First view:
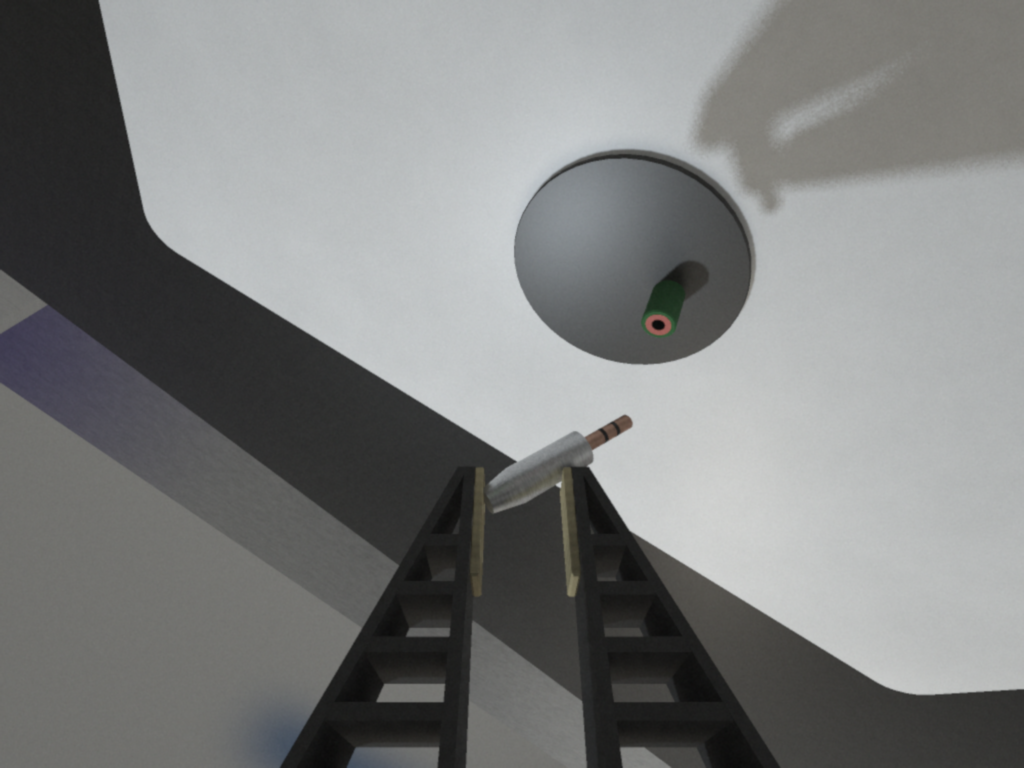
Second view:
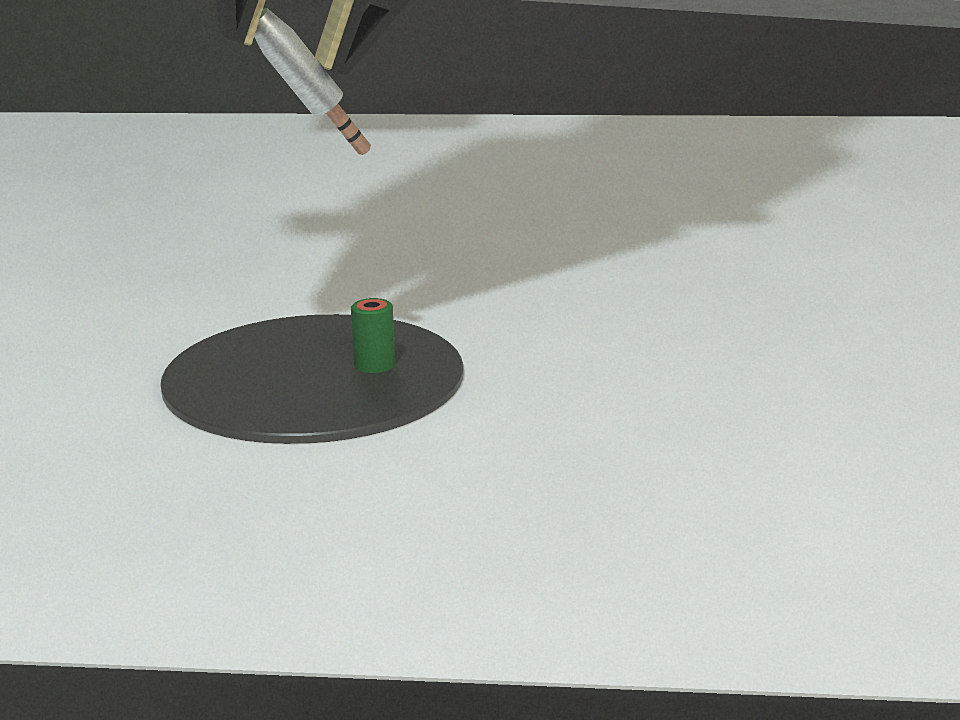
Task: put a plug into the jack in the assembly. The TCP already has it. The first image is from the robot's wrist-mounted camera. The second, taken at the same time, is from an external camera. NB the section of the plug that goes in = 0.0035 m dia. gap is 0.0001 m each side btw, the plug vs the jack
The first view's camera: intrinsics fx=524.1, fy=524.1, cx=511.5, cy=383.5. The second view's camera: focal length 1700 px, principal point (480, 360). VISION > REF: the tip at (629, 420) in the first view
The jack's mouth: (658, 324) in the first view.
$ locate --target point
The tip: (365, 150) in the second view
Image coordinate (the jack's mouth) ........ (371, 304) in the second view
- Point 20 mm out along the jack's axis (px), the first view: (642, 372)
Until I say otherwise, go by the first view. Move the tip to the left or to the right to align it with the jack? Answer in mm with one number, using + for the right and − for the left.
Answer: -0.5
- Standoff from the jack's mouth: 36.6 mm
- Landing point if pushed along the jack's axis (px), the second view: (373, 304)
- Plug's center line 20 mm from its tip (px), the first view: (560, 459)
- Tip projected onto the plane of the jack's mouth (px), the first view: (660, 325)
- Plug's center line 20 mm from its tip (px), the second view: (311, 83)
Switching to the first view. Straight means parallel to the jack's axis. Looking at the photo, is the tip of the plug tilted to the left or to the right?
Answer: To the right.
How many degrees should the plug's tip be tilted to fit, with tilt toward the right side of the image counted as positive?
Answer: -34°
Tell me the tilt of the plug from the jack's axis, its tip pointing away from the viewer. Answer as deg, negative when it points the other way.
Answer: -2
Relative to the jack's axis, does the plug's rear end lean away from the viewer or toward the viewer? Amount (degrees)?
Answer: 2 degrees away
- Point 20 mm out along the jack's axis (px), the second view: (367, 222)
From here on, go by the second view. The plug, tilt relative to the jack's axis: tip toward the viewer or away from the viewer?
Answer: Away
